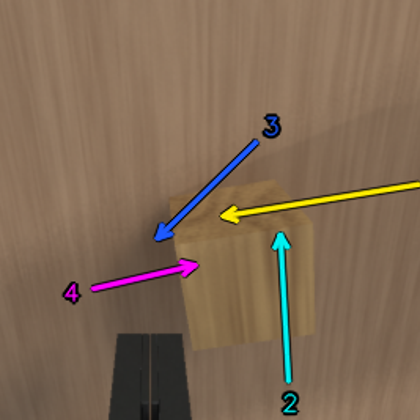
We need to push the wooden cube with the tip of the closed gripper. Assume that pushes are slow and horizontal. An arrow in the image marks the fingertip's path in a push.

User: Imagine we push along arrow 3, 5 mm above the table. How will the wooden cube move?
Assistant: It slides, and turns counterclockwise by about 30° (seen from above).
